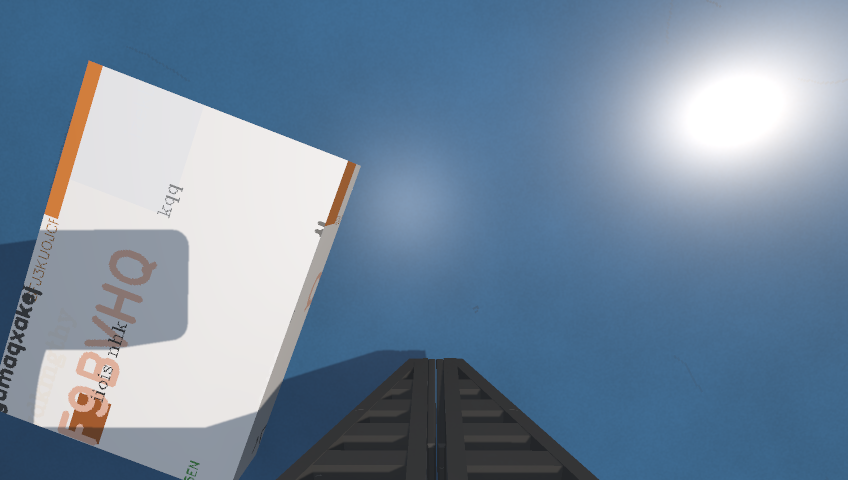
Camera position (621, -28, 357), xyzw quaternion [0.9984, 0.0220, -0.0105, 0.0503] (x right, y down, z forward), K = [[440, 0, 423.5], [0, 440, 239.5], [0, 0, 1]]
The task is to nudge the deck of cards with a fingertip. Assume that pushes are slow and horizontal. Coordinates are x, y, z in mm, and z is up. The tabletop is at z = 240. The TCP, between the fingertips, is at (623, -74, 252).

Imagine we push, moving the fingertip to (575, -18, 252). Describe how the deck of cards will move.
It slides, and turns counterclockwise by about 35° (seen from above).

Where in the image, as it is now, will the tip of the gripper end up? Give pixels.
(241, 144)

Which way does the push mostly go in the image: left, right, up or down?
up

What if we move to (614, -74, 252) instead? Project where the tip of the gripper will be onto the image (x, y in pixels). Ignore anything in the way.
(399, 381)
